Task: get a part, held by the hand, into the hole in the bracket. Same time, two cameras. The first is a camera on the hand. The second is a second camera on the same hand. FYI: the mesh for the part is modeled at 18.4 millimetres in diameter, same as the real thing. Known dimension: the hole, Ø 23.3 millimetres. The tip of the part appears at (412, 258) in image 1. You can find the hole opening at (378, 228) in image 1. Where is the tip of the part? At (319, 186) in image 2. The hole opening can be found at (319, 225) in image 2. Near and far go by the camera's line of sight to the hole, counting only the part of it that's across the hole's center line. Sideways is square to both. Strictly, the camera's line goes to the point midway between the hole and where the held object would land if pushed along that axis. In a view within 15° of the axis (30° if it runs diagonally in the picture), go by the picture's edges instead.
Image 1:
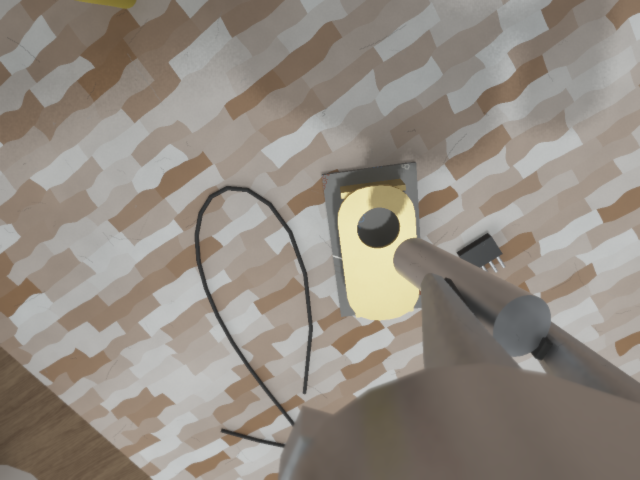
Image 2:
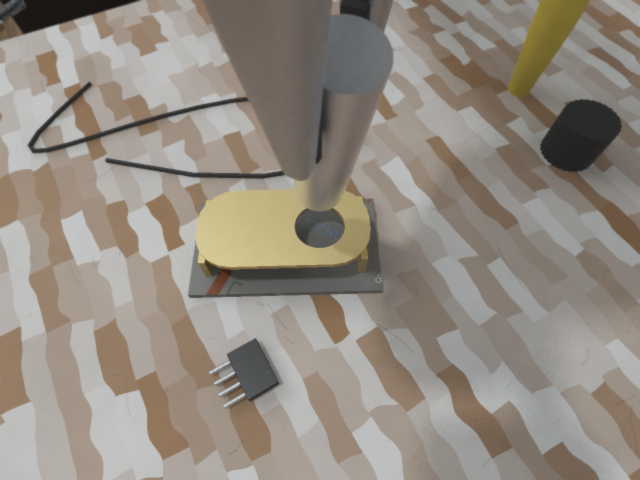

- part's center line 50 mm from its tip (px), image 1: (482, 301)
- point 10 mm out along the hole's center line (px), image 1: (380, 234)
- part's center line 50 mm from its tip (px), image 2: (335, 107)
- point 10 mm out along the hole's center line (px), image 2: (319, 214)
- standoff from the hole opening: 42.8 mm
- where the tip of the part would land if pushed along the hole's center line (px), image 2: (320, 243)
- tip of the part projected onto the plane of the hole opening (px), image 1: (396, 226)

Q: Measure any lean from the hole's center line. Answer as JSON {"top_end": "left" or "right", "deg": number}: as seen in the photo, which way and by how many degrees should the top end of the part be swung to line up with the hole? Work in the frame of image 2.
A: {"top_end": "left", "deg": 5.0}

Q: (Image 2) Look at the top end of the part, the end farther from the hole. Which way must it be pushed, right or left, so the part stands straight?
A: Left

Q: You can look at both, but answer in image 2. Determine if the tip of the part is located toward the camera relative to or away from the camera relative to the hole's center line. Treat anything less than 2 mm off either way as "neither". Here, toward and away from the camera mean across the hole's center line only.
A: toward

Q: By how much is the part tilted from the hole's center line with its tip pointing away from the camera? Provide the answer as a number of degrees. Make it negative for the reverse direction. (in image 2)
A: 14.3

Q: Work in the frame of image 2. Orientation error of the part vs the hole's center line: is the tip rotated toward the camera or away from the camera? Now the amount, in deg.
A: away, 14.3°
